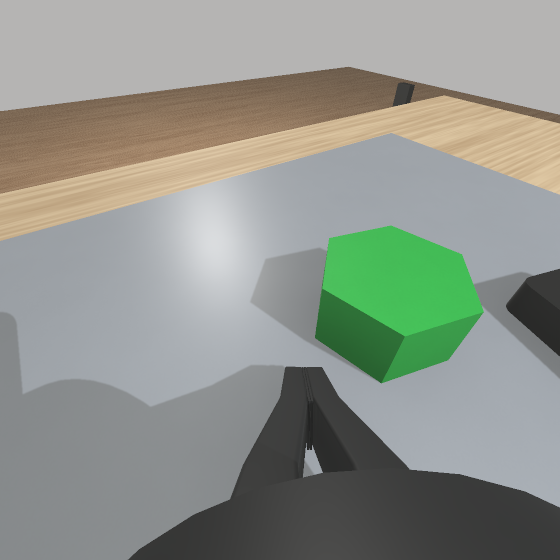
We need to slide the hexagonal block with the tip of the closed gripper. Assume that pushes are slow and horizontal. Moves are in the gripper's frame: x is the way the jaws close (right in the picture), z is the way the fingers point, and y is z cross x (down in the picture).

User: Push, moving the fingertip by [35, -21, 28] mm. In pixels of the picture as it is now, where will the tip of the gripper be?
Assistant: [373, 317]

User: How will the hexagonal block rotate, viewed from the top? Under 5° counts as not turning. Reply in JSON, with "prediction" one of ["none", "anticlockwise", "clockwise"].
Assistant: {"prediction": "none"}

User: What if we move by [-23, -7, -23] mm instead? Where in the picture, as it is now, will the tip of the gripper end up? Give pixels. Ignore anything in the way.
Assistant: [235, 399]

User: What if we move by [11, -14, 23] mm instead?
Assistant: [323, 333]
